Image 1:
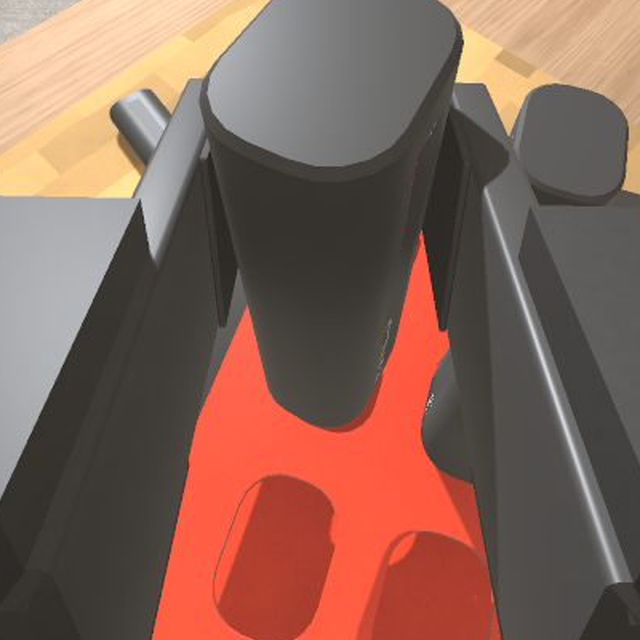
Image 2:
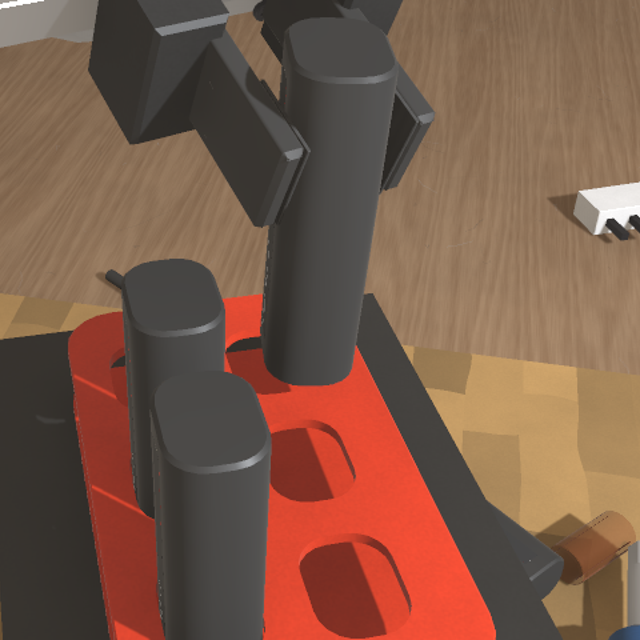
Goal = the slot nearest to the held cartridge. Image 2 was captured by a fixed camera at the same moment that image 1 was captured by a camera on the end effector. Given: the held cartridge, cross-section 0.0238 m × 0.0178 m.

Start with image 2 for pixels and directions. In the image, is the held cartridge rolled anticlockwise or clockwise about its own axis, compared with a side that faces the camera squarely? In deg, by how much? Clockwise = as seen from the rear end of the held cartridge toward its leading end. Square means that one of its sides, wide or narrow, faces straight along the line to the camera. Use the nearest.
anticlockwise, 11.1°
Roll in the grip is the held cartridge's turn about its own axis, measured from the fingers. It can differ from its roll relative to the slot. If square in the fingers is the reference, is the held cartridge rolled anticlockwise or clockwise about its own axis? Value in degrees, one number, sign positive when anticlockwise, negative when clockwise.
-26.2
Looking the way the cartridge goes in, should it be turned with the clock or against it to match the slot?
Against it
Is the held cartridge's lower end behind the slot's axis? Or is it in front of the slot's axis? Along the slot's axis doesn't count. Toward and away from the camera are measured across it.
behind
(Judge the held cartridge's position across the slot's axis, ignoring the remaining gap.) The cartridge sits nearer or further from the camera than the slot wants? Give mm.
Further, 5.1 mm.
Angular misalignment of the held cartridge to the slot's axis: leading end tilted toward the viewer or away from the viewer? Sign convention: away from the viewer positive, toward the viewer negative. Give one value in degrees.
+1.8
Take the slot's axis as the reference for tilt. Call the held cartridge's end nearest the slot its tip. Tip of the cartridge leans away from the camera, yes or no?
Yes
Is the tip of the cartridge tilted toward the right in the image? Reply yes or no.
no
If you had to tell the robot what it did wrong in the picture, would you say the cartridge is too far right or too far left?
I'd say it's too far left.
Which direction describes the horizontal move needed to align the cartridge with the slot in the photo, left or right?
Right
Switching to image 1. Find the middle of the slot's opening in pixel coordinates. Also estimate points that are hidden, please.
(338, 366)
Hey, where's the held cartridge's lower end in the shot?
(332, 351)
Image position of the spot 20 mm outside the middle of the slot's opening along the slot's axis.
(340, 333)
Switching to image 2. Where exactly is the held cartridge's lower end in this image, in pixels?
(305, 348)
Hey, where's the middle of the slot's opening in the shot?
(305, 458)
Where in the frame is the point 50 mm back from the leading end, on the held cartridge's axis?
(330, 134)
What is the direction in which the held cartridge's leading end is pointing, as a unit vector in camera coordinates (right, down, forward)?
[-0.03, 0.77, 0.63]
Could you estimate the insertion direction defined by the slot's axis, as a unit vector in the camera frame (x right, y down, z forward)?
[0.01, 0.80, 0.60]
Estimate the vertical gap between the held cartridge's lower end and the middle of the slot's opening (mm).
26.2 mm
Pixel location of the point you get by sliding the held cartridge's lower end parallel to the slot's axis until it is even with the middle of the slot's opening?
(298, 441)
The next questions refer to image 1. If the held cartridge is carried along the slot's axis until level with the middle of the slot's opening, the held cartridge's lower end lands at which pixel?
(329, 392)
